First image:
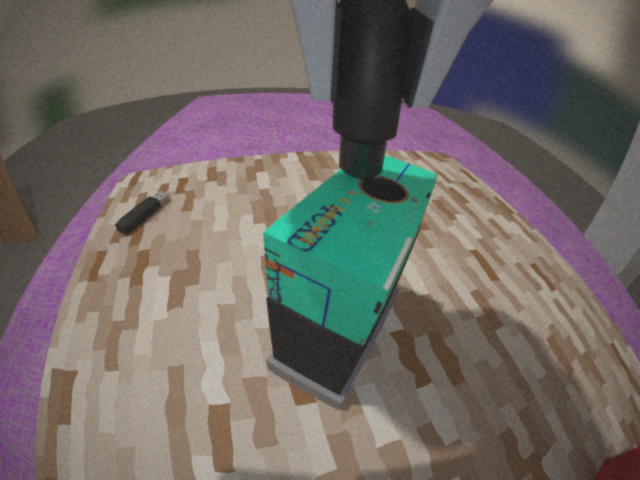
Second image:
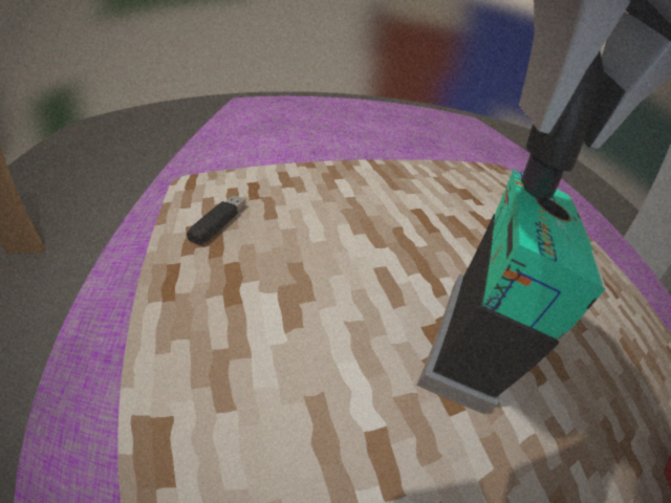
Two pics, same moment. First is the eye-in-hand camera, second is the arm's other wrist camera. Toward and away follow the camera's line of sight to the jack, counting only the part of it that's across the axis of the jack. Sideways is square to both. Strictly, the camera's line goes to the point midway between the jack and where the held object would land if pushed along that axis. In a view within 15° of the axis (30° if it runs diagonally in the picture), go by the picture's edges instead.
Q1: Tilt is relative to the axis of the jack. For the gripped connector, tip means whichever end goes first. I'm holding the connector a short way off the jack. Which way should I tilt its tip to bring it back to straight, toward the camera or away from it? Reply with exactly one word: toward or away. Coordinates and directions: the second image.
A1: toward

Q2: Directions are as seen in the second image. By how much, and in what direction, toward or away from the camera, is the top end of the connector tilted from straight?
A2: 5° toward the camera

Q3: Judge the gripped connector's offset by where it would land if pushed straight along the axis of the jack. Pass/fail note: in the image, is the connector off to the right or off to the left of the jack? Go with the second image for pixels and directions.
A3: Off to the left

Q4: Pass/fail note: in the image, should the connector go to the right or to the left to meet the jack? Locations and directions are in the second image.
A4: To the right

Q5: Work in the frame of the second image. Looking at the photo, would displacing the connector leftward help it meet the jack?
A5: No
